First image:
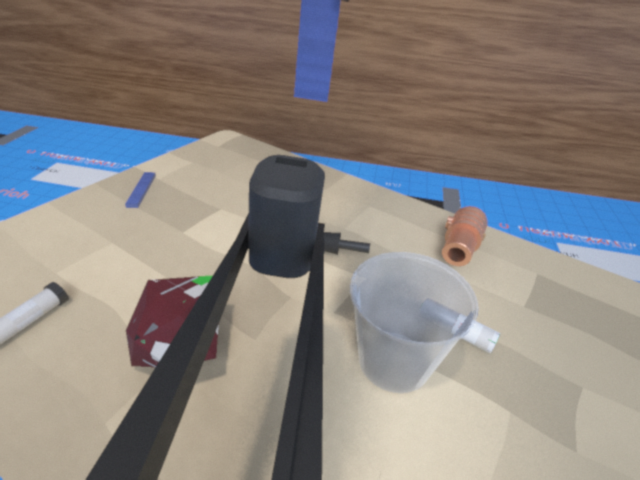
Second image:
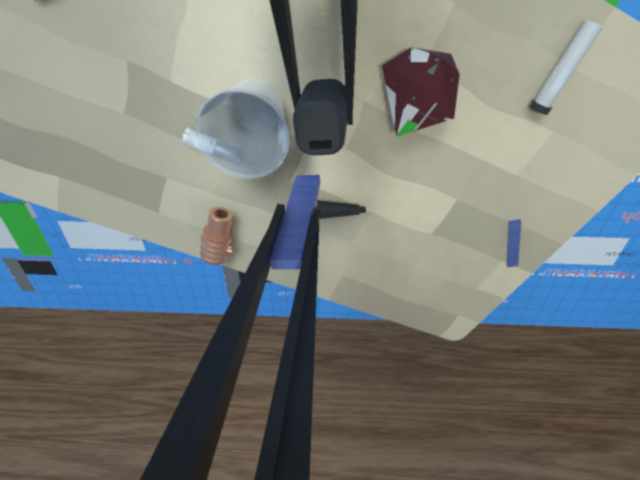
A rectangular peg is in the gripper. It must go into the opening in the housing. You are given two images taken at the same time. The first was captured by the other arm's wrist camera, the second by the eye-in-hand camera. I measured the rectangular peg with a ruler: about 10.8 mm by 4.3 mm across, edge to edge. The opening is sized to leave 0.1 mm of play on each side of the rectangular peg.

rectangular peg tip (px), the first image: [311, 97]
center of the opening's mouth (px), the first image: [291, 162]
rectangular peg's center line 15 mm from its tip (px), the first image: [316, 48]
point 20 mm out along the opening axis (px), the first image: [295, 105]
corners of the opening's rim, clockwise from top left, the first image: [276, 156], [307, 161], [306, 167], [274, 162]
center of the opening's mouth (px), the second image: [320, 144]
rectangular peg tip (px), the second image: [308, 179]
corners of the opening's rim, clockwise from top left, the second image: [308, 140], [331, 139], [332, 148], [309, 149]
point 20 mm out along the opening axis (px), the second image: [315, 164]
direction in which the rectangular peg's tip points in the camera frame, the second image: [0.10, -0.61, 0.79]
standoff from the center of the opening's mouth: 21.0 mm
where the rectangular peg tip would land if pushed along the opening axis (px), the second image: [313, 158]
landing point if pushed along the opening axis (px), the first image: [305, 154]
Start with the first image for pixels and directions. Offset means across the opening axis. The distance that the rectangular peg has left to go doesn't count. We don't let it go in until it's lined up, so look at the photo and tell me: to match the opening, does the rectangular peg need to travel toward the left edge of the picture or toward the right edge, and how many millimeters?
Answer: Toward the left edge, 4.6 mm
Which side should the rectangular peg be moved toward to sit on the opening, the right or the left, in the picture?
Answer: left
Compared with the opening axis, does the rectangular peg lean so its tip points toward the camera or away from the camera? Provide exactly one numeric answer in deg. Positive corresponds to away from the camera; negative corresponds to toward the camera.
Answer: 0
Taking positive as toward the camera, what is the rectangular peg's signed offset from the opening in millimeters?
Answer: -6.5 mm
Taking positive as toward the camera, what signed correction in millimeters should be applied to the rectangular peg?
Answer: +6.5 mm
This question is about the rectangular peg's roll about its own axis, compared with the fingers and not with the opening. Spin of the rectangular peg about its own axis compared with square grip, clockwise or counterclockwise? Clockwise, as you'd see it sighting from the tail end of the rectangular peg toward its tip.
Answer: counterclockwise
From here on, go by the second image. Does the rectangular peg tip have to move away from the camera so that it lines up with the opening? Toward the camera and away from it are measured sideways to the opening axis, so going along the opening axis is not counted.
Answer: no
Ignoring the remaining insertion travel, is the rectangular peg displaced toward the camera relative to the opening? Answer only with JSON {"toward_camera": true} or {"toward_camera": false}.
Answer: {"toward_camera": false}
